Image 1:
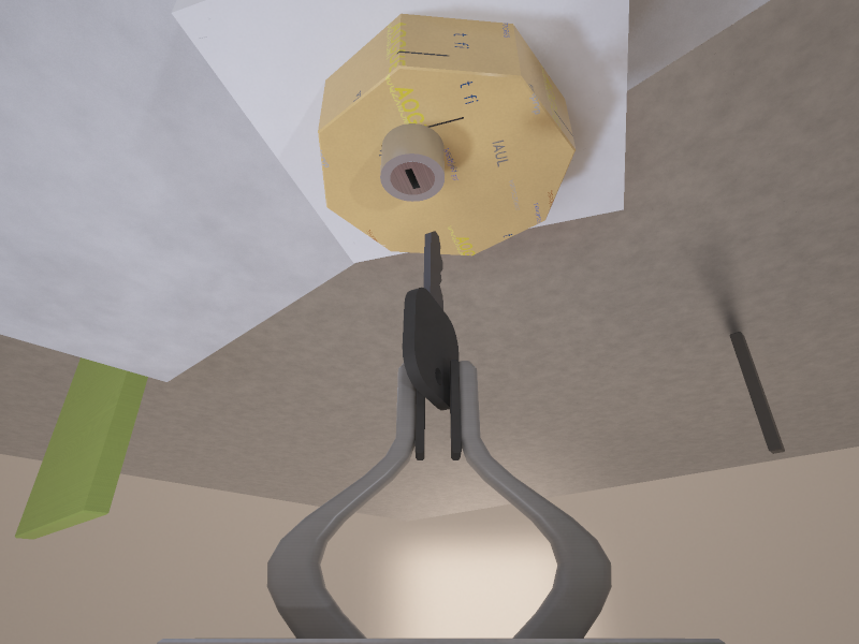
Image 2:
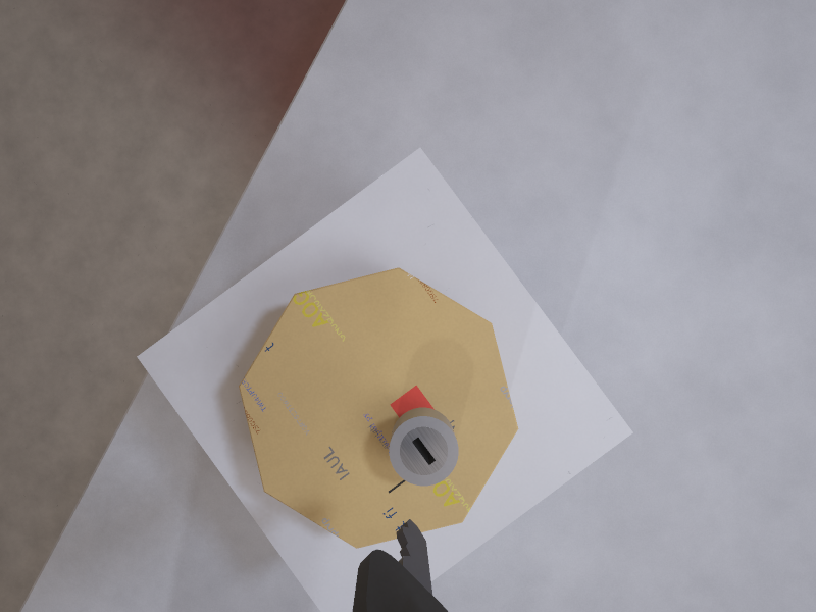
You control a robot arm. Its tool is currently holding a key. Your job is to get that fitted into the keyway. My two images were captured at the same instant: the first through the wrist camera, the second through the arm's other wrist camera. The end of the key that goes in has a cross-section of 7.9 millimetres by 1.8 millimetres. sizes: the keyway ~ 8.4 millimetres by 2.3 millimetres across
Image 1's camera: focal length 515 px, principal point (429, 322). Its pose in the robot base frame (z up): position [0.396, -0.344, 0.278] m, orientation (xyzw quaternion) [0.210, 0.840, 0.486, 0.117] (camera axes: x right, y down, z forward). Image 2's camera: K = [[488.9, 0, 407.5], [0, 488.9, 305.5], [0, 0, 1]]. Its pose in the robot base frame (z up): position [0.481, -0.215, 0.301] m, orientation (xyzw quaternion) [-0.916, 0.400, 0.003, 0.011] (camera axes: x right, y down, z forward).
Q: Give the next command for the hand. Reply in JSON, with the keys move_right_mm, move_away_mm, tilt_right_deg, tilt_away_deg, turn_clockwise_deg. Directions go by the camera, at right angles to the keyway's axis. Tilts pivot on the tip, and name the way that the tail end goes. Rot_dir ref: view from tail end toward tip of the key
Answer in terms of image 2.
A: {"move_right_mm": 3.7, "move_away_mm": -9.0, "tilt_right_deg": -2, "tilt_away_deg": -3, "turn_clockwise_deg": 8}
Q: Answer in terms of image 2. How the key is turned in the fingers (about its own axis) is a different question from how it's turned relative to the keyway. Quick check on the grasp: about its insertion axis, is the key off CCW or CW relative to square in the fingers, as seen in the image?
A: CCW
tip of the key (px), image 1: (434, 234)
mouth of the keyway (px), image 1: (412, 178)
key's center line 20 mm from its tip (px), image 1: (433, 293)
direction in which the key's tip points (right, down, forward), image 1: [0.01, -0.83, 0.55]
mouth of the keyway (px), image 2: (423, 451)
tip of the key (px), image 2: (410, 525)
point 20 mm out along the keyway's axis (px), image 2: (425, 473)
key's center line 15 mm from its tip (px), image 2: (412, 561)
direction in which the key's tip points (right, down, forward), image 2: [-0.02, -0.04, 1.00]
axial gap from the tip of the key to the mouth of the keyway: 28 mm
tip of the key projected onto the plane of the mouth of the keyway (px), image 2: (411, 482)
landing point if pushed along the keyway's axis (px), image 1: (433, 160)
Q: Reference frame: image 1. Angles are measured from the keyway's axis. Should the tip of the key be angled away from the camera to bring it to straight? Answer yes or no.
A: no
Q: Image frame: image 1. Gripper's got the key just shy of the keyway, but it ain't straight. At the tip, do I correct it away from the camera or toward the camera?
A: Toward
